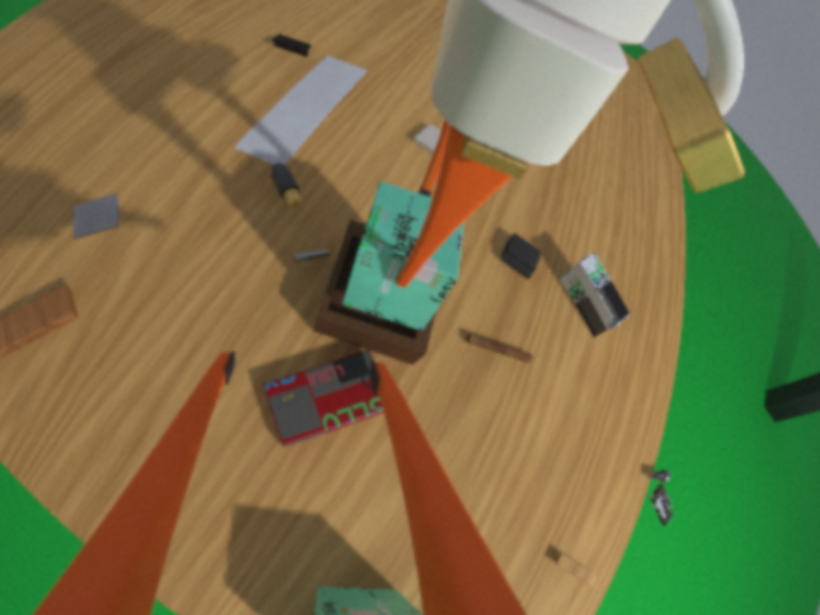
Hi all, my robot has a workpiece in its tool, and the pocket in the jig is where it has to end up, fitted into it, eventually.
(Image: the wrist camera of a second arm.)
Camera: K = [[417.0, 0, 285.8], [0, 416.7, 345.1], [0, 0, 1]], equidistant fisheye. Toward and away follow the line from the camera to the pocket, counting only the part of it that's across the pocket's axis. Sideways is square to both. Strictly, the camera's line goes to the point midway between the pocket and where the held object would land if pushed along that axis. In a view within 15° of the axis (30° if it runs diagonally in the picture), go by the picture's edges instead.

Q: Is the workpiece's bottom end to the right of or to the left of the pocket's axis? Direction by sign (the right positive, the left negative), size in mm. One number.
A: +4.5
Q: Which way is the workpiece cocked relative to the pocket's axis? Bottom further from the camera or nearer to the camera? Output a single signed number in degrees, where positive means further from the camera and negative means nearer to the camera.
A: -6
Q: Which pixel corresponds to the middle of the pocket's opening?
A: x=383, y=284
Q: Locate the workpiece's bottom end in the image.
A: x=390, y=284
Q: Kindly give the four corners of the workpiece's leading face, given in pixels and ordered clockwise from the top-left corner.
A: x=362, y=244, x=432, y=267, x=420, y=329, x=343, y=304
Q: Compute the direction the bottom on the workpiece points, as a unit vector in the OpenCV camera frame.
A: [-0.03, 0.41, 0.91]
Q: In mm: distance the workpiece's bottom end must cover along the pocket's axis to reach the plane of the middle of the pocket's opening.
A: Unclear at this size: probably 0 to 17 mm. A closer look would settle it.
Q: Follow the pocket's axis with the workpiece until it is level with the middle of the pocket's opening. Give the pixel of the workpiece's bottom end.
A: x=388, y=288
